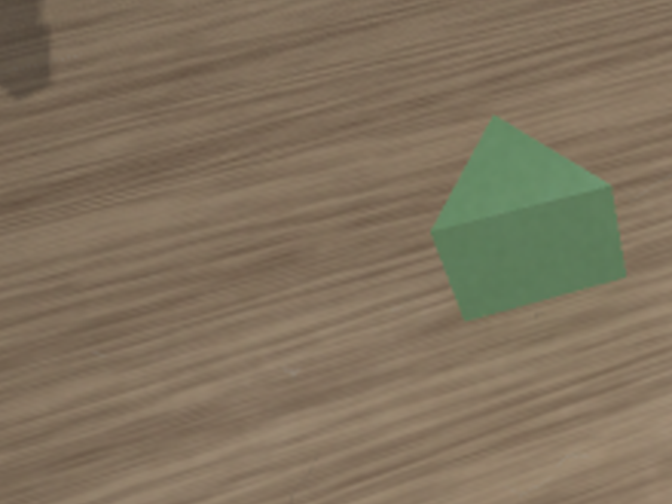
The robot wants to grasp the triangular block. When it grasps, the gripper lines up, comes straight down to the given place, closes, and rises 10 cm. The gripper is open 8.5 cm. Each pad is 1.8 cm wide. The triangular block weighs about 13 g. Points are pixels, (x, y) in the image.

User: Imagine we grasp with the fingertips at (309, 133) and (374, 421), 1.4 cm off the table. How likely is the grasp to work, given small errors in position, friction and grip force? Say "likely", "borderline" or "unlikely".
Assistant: unlikely
